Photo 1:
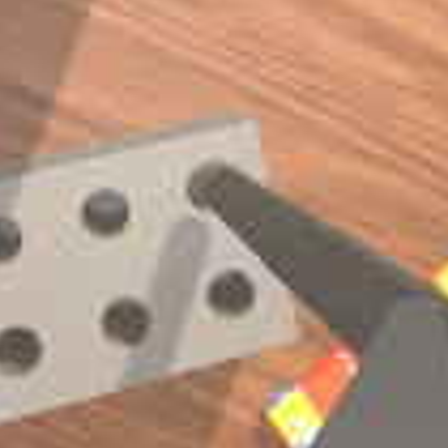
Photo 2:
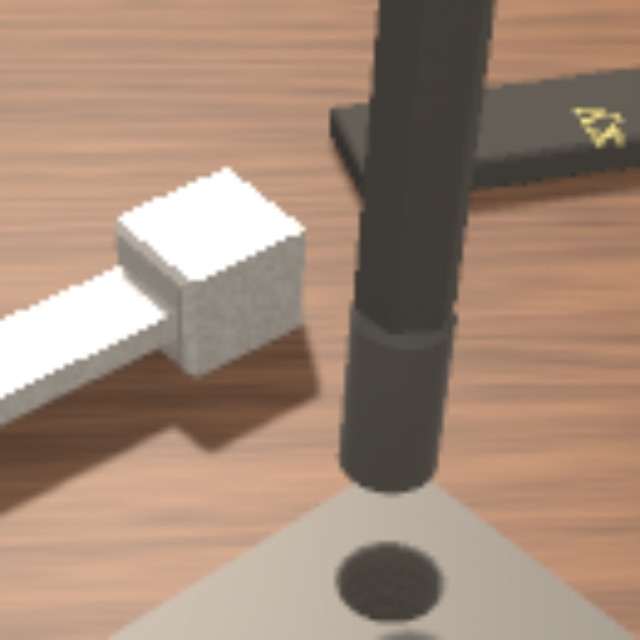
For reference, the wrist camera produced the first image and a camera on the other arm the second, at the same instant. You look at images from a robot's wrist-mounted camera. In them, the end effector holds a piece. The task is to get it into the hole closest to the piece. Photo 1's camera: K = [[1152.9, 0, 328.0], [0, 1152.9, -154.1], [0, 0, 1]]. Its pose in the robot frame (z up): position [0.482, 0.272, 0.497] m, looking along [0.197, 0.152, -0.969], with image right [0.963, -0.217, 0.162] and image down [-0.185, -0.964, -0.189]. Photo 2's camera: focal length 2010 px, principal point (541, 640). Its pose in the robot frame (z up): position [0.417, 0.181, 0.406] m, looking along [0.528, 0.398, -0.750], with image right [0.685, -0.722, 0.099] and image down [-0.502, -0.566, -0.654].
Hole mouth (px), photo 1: (209, 188)
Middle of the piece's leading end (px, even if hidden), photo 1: (215, 182)
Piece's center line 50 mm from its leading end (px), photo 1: (264, 219)
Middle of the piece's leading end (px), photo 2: (387, 469)
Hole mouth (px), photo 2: (390, 582)
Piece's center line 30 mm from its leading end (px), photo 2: (426, 101)
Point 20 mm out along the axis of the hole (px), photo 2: (403, 378)
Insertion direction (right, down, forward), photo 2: [-0.10, 0.65, 0.75]
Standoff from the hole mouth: 10 mm
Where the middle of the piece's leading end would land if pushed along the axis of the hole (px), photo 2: (381, 563)
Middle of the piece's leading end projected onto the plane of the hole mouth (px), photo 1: (212, 176)
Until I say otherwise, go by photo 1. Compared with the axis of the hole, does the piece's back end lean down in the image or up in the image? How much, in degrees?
Up, 0.2°
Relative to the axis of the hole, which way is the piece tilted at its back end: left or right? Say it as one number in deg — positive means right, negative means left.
2.7
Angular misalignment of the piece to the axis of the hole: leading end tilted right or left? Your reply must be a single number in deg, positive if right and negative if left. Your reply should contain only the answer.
-2.7
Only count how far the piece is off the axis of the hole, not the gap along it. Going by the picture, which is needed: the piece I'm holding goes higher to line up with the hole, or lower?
lower
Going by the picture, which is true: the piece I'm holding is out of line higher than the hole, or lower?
higher
